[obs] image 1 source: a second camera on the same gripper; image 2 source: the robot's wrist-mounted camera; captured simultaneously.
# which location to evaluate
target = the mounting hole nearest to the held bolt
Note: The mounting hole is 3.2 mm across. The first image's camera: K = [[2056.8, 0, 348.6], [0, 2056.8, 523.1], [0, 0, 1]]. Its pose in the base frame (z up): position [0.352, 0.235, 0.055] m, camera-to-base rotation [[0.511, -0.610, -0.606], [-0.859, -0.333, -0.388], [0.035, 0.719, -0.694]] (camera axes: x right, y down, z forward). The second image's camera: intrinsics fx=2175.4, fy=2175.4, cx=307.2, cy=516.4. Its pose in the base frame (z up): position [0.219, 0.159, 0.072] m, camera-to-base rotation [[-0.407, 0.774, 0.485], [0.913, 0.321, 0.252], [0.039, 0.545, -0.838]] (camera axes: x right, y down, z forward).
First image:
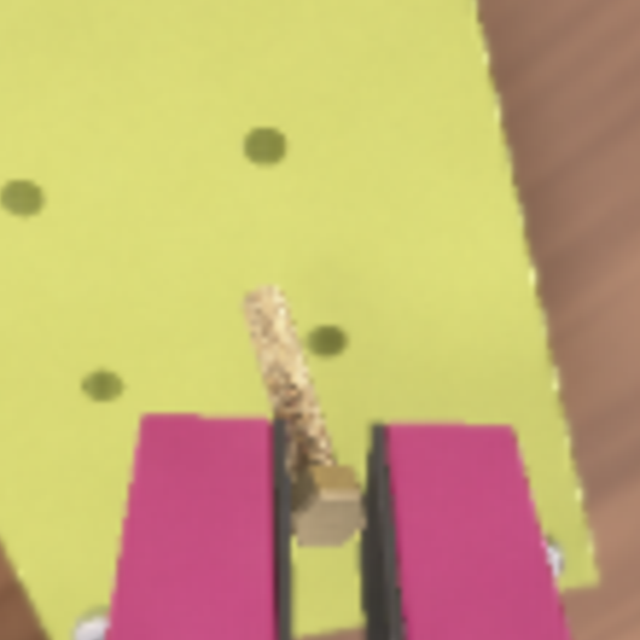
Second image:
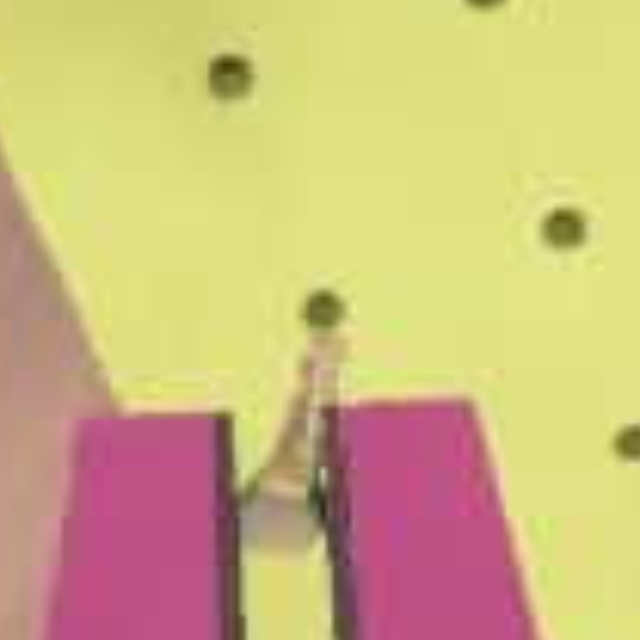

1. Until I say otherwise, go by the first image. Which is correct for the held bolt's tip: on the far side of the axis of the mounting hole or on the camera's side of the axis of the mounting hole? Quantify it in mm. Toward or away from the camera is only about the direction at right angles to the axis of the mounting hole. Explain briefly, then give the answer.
The first image: tip at [263, 301], mounting hole at [264, 147]
The second image: tip at [330, 349], mounting hole at [323, 311]
Let g be the gap along the axis, d the offset away from the first image's camera, and s the offset to the right in the first image
s ≈ -0.2 mm
In the first image it looks 10.0 mm out along the axis: 0.58 g + 0.81 d = 10.0
In the second image it looks 2.5 mm out along the axis: 0.47 g - 0.88 d = 2.5
Solving: g = 12.1 mm, d = 3.6 mm
So: Far side, 3.6 mm
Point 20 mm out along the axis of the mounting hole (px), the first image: [267, 339]
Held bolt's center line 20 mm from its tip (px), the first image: [329, 519]
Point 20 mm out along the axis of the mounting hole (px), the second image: [337, 462]
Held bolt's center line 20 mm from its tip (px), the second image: [279, 519]
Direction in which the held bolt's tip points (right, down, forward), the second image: [0.15, -0.54, 0.83]
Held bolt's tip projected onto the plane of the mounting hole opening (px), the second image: [321, 264]
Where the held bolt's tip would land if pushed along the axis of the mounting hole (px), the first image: [262, 189]
